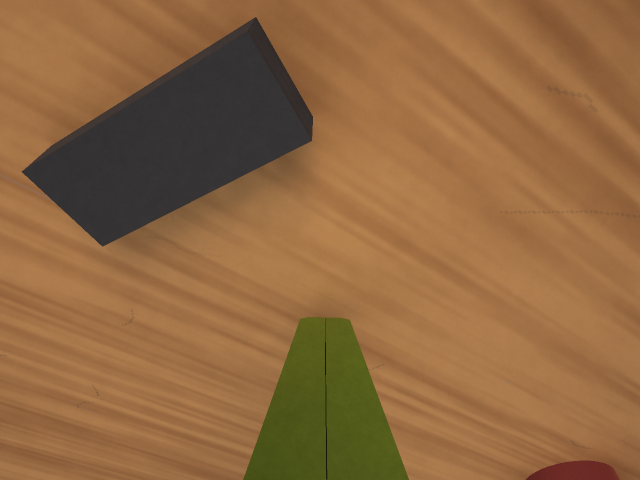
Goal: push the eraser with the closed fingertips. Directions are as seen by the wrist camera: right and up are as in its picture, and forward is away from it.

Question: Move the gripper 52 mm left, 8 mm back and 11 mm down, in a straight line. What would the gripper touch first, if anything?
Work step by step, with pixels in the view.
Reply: Path of the gripper's tip: (324, 328) to (118, 379)
Height above the table: 5 mm to 18 mm
Nothing is in the way.
Answer: Nothing
